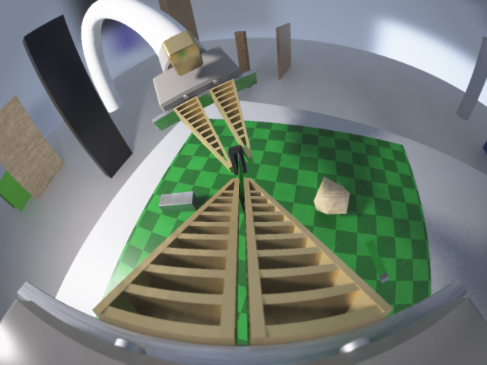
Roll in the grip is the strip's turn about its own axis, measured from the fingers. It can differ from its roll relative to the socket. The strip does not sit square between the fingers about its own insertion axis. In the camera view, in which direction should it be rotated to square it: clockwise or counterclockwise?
Clockwise
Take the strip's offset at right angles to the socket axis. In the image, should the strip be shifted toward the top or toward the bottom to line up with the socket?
Toward the bottom
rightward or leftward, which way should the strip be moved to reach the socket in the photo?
leftward
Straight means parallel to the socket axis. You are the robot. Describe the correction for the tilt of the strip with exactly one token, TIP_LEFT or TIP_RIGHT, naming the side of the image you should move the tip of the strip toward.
TIP_RIGHT
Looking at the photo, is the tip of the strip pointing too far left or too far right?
It's pointing too far left.
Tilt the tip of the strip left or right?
Right
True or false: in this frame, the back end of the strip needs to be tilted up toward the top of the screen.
True
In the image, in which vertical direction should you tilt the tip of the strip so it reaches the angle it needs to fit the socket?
Down
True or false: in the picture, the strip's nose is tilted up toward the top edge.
True
